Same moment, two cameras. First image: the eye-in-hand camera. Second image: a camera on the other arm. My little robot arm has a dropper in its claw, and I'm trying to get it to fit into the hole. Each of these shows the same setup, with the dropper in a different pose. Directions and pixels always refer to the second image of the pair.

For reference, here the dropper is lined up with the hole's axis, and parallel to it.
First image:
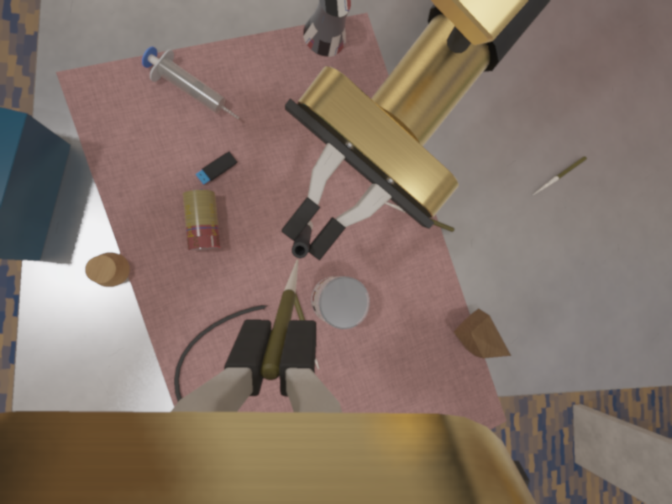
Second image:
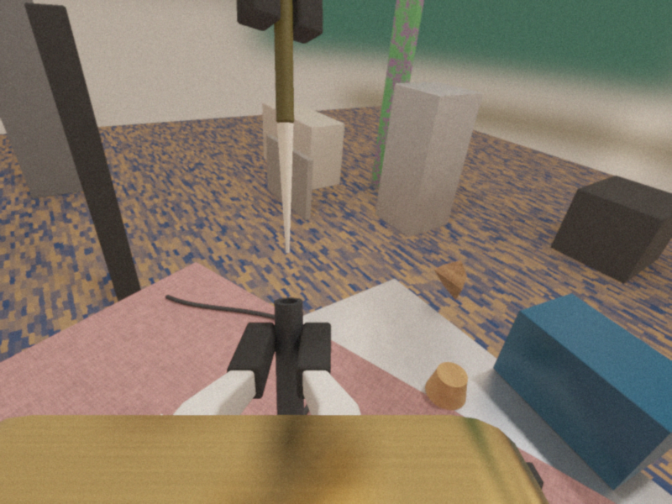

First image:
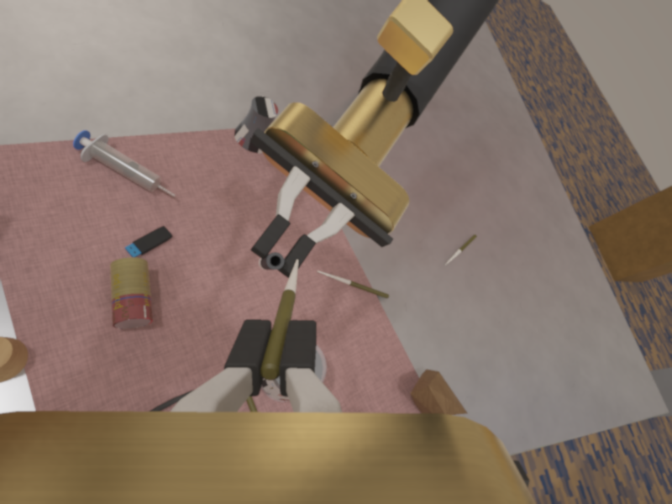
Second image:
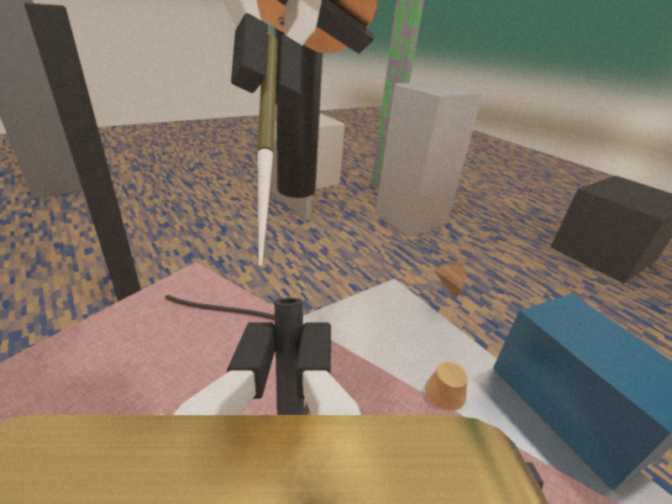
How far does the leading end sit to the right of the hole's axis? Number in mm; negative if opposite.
-10.1
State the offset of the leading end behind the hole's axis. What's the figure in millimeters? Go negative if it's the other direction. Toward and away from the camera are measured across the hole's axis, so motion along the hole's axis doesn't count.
-5.0
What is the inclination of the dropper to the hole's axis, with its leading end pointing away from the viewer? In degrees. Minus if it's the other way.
-26
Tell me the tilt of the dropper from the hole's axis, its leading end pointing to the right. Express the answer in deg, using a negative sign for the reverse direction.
-3
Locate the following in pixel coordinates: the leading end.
(260, 265)
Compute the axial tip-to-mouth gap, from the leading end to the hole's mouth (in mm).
15.2

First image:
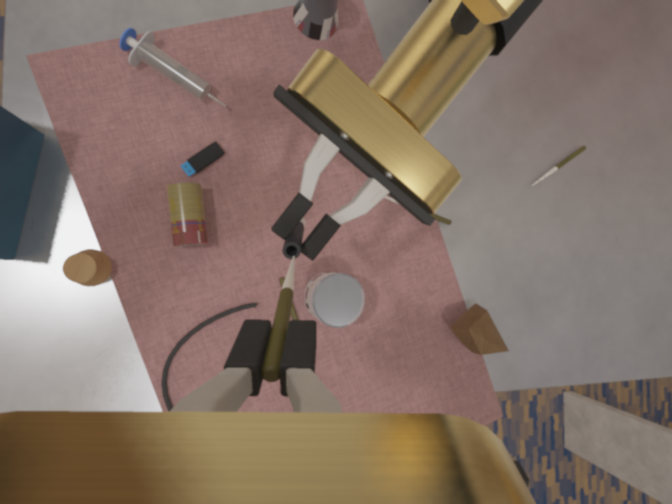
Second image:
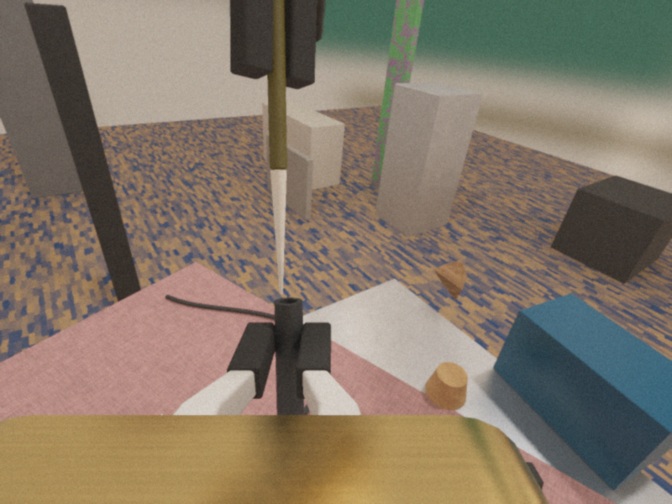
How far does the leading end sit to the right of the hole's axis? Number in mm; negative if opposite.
-2.8
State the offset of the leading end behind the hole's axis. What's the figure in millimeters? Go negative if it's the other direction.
+1.7
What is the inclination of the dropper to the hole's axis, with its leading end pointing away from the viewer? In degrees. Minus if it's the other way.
0
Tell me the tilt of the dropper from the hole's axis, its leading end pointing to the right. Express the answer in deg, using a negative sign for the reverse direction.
0
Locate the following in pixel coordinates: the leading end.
(281, 293)
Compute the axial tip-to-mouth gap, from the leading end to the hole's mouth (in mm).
2.6

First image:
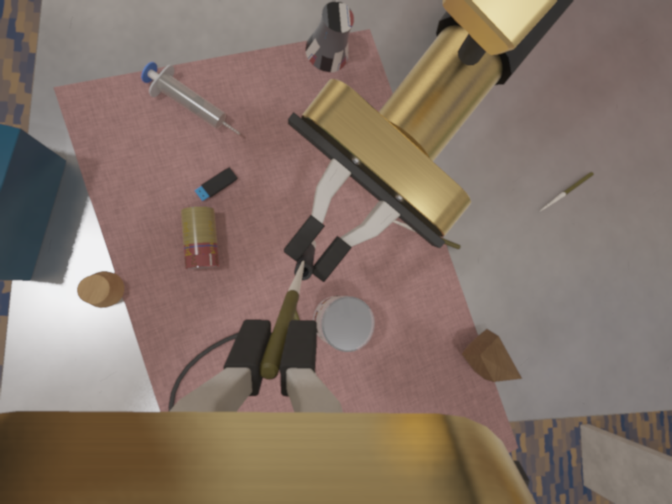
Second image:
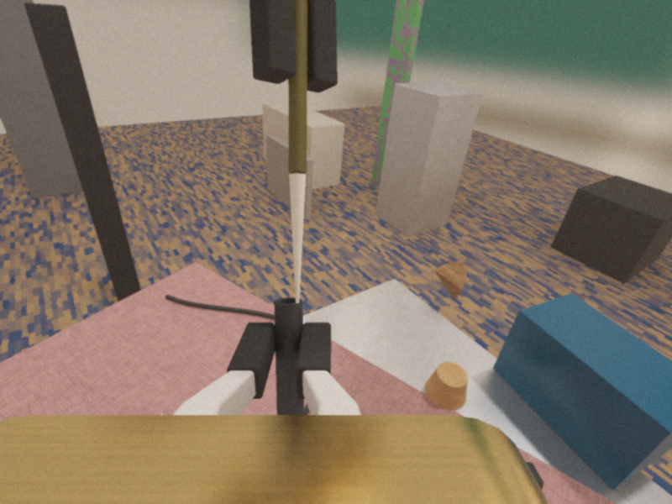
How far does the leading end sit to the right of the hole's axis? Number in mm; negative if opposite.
+3.4
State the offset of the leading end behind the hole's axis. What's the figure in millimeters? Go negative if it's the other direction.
-5.8
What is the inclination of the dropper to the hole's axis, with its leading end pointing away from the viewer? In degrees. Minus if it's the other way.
-3
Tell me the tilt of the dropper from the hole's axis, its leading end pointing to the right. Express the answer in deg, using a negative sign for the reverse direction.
-1
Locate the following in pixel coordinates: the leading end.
(297, 302)
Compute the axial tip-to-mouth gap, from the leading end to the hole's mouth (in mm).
0.9

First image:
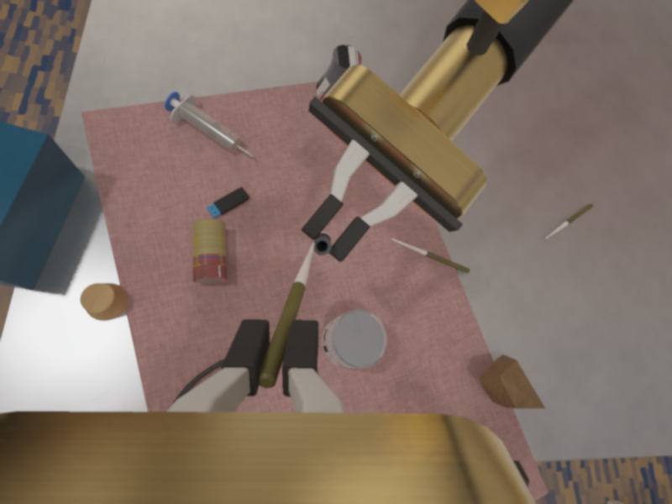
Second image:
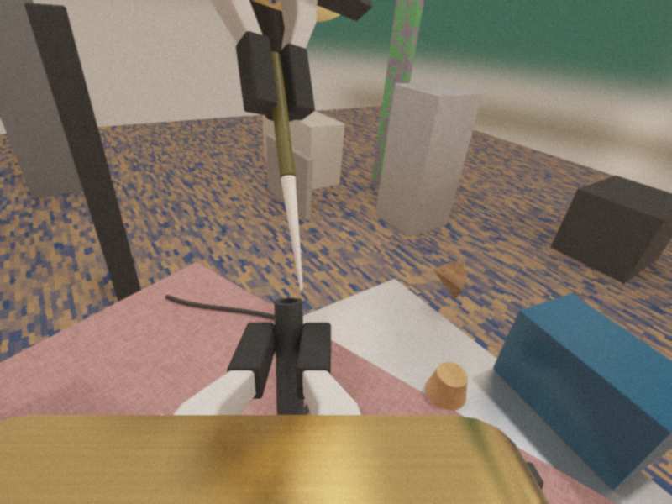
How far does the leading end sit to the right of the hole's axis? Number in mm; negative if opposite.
+5.1
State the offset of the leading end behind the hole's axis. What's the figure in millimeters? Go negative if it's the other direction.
+1.1
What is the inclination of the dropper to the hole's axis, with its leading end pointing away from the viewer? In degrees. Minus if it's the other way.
-21
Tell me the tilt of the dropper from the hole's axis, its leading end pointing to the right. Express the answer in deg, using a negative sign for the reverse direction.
+6
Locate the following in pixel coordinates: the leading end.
(301, 290)
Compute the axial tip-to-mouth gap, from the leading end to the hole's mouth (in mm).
4.0
